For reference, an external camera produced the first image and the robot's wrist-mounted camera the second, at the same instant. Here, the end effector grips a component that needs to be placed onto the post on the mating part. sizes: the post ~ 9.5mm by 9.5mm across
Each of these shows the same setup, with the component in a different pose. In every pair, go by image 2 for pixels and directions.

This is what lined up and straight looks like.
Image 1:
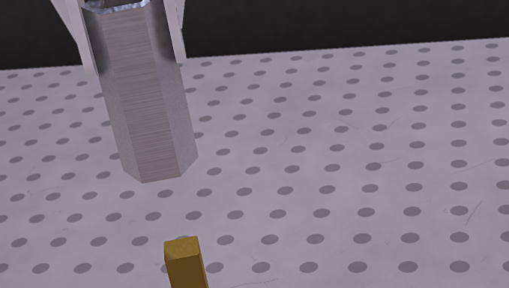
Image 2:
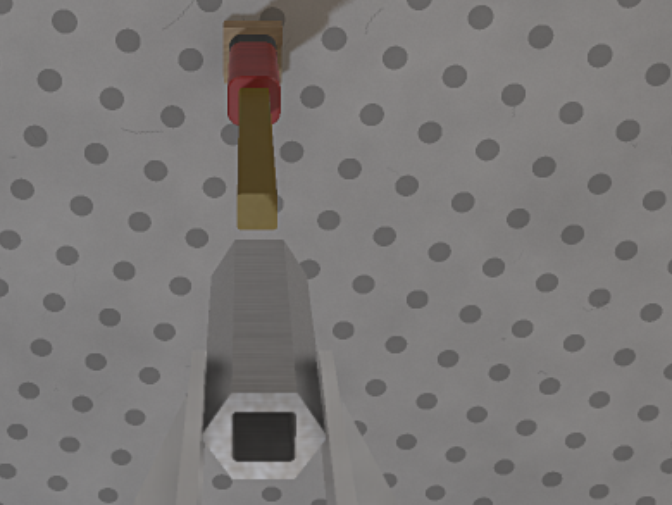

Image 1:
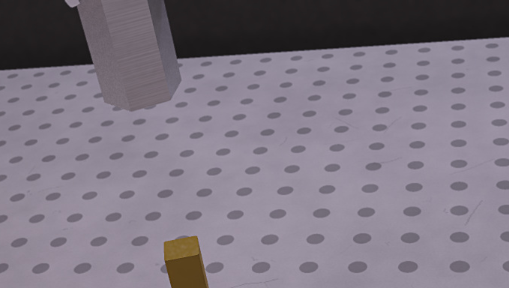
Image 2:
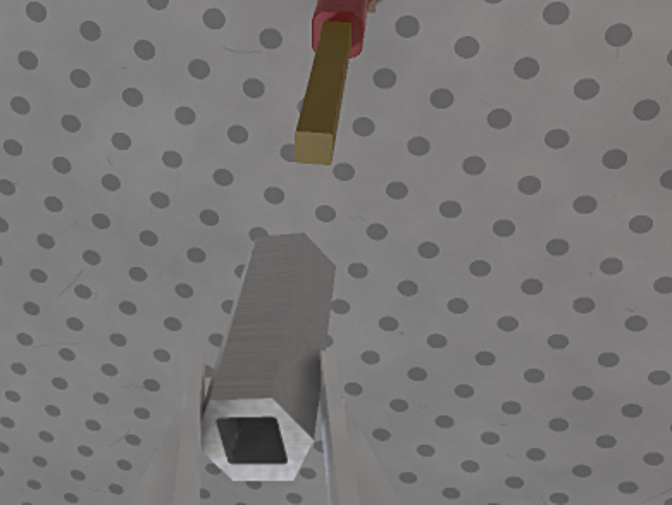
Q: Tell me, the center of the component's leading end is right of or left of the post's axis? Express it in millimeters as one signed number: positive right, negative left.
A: +0.1

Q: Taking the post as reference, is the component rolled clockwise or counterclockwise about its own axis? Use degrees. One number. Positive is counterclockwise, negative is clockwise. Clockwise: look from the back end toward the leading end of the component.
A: +11.6

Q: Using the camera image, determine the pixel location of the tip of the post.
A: (313, 148)

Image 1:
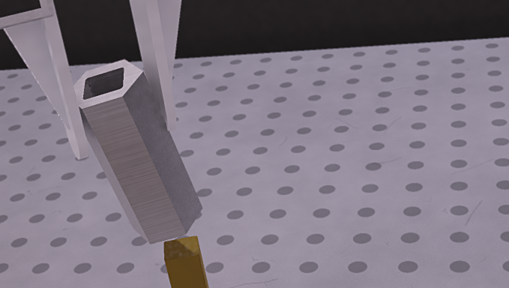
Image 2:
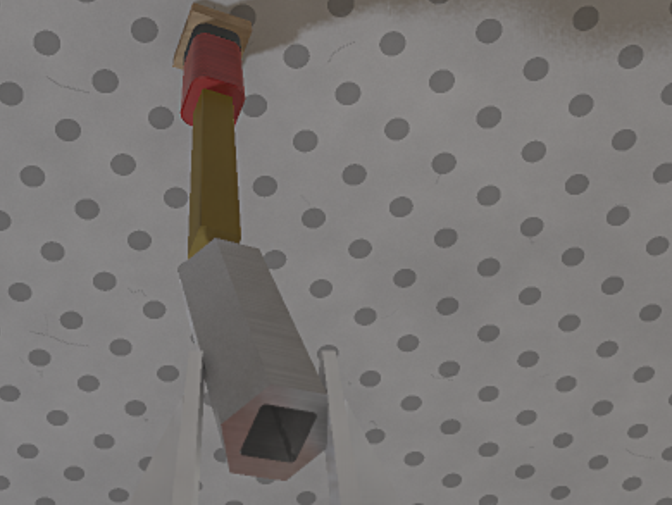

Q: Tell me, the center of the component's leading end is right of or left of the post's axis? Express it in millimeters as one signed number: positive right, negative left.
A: +1.5

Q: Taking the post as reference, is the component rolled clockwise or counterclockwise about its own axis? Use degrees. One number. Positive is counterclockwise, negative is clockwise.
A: -2.7

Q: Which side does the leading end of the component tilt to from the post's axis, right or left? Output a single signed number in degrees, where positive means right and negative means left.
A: -10.6

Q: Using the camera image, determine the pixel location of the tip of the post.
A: (214, 248)

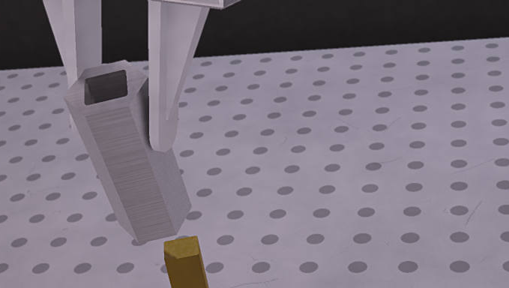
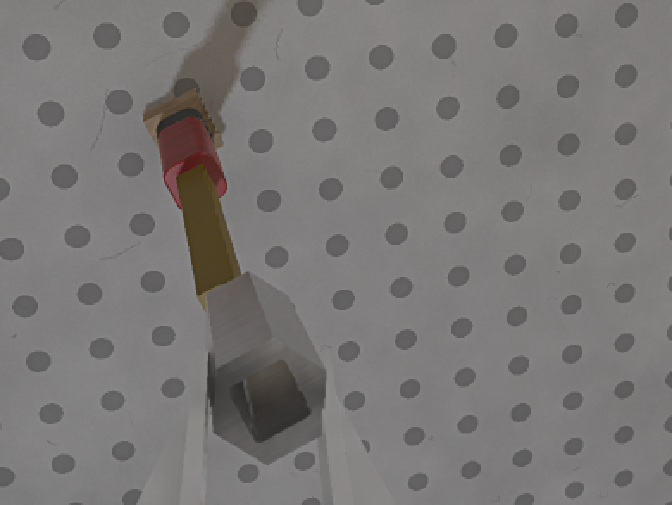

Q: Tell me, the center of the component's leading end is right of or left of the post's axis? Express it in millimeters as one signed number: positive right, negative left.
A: +3.7

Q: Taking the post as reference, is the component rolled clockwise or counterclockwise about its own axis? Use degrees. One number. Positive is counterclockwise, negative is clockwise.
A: 0.0

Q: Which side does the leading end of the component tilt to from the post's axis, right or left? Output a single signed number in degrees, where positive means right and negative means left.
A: +0.2

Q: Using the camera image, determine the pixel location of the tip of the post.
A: (224, 303)
